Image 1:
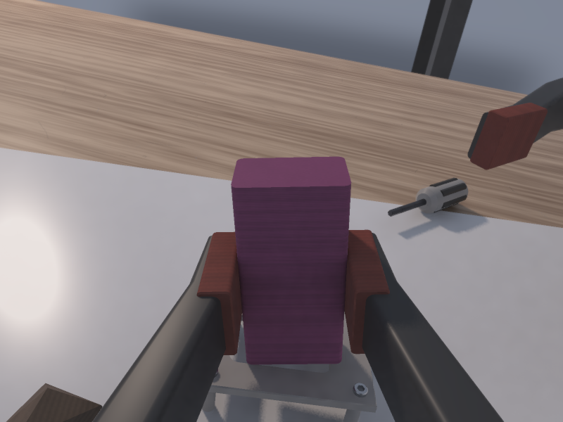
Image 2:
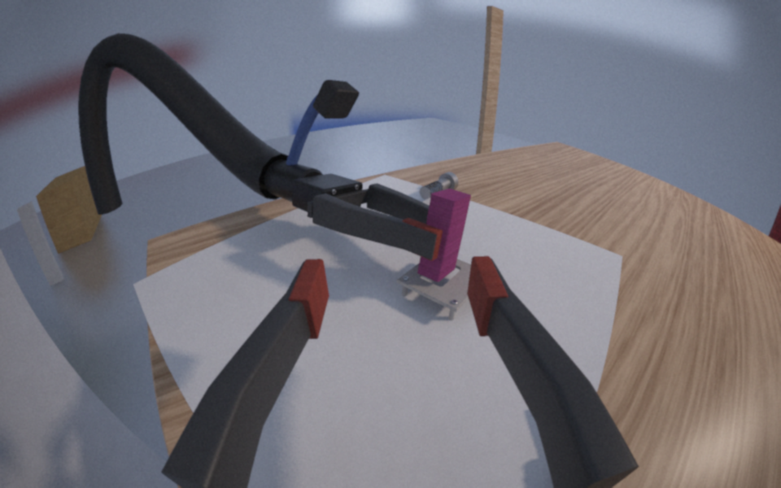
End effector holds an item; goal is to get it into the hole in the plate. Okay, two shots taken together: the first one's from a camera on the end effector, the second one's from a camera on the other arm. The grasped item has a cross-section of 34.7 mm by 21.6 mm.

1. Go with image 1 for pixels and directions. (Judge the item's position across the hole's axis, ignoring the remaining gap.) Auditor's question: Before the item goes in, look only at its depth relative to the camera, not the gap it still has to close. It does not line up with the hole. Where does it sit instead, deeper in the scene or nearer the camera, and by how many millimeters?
Nearer the camera, 2 mm

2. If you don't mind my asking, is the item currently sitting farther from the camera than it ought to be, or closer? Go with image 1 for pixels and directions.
closer

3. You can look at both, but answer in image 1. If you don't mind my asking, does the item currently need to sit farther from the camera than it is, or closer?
farther

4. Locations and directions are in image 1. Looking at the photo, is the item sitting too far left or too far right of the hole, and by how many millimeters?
Too far right, 5 mm

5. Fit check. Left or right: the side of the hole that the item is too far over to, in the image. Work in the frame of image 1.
Right

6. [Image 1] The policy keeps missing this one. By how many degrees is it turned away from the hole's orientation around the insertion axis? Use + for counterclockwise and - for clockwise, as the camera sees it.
2°

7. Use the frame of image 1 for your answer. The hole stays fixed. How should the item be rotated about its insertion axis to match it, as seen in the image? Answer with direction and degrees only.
clockwise 2 degrees

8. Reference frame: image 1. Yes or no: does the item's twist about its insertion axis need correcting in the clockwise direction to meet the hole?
Yes

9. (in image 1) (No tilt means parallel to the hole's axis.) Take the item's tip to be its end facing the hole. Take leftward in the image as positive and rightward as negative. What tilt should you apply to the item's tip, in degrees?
9°
